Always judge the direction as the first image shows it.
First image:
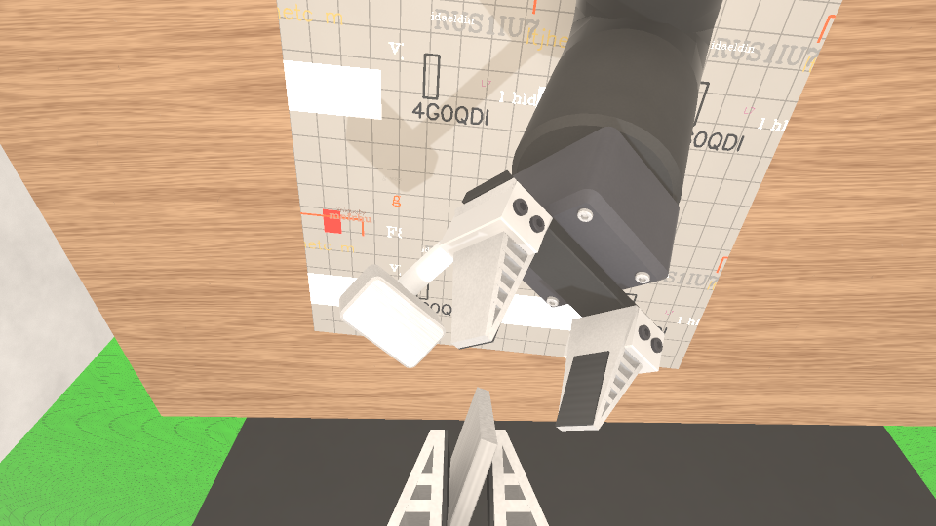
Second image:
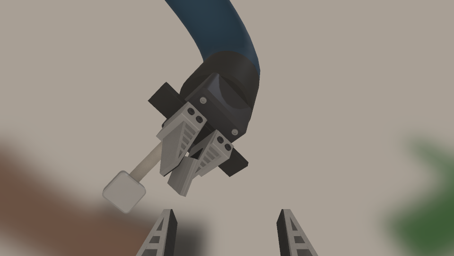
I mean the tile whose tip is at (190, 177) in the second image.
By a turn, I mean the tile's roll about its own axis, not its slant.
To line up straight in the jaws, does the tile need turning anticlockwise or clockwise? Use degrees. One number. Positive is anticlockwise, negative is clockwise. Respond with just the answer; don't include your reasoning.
20
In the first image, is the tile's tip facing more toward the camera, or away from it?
away
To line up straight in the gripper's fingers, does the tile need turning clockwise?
no
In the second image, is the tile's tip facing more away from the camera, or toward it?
toward
